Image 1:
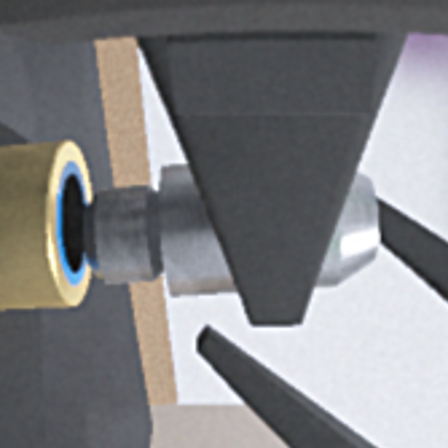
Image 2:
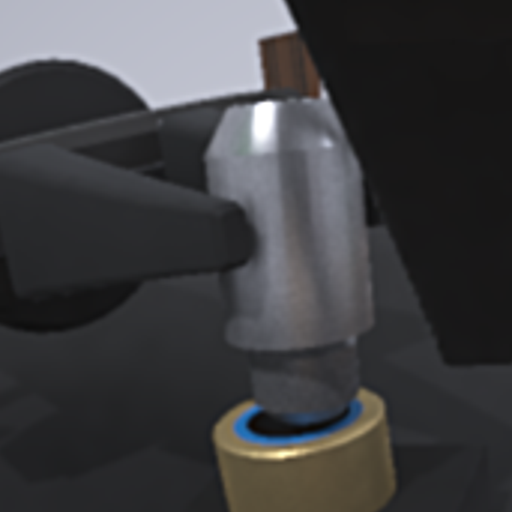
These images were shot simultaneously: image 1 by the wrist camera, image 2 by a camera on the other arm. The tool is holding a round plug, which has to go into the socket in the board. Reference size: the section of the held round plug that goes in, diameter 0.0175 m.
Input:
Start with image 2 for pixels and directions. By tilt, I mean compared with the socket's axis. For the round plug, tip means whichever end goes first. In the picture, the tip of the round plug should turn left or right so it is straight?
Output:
right
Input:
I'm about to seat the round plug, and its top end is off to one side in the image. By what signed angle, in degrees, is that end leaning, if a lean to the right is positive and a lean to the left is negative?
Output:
2.9°
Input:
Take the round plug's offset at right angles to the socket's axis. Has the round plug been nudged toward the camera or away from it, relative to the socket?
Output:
Toward it
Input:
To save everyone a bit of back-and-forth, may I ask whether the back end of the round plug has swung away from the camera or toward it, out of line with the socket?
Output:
Away
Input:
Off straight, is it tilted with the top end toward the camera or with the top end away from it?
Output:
Top away
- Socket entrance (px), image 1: (74, 223)
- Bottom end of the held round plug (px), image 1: (90, 238)
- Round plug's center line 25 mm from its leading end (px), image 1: (229, 226)
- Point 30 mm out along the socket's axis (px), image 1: (244, 217)
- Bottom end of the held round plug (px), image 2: (308, 410)
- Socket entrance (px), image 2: (298, 416)
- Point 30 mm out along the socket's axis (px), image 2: (269, 244)
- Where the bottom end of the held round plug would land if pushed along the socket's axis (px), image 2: (311, 422)
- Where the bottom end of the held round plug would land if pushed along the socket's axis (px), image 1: (78, 238)
